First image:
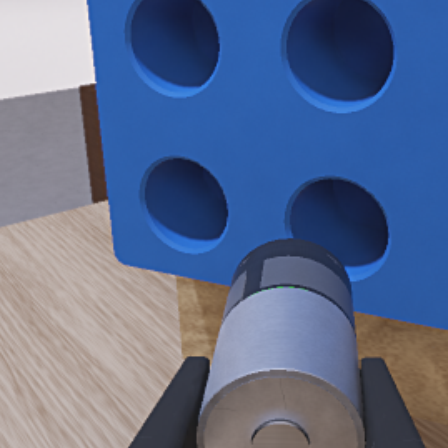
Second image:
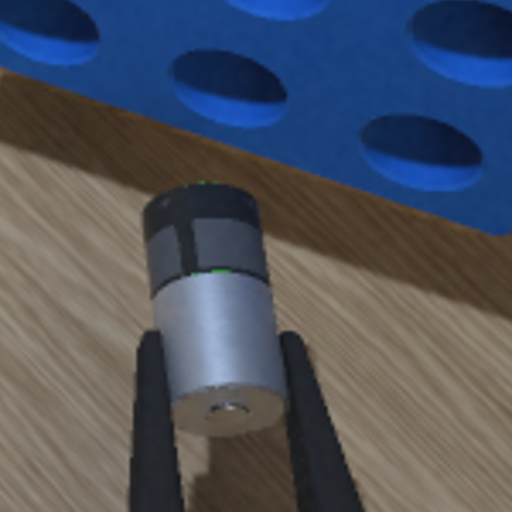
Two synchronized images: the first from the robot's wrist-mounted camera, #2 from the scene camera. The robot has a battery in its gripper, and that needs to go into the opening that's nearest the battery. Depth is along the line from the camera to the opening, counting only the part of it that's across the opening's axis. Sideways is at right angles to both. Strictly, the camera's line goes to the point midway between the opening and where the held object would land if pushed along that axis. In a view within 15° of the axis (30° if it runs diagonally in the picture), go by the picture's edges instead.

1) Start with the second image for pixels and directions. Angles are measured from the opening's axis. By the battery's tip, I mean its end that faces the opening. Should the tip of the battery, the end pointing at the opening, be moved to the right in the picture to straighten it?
Yes
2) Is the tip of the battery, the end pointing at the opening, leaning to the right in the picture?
No
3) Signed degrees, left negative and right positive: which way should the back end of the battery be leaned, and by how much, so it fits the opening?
-22°
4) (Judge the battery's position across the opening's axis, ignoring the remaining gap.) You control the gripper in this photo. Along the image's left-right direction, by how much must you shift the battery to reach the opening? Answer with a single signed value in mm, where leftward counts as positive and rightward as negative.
+3 mm
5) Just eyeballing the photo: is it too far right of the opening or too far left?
It's too far right.
